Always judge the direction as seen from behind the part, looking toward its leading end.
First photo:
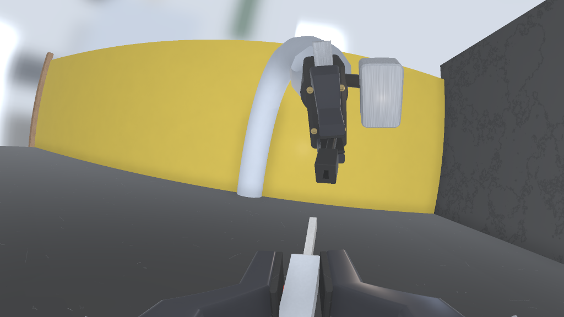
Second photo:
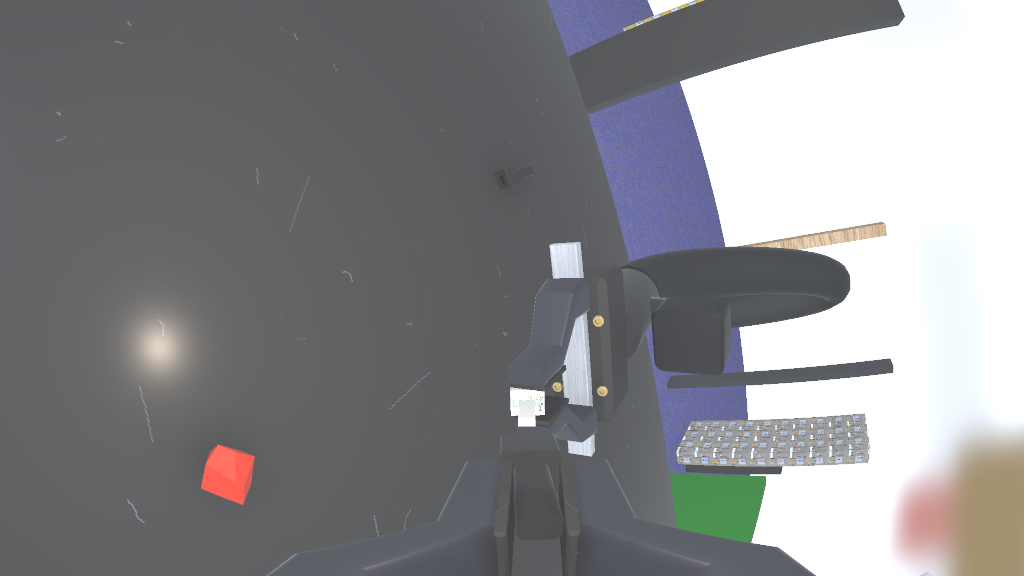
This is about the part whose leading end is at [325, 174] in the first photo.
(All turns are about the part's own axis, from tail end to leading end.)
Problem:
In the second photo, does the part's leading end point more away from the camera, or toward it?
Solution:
away

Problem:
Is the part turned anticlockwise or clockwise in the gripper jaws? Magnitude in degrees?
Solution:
0°
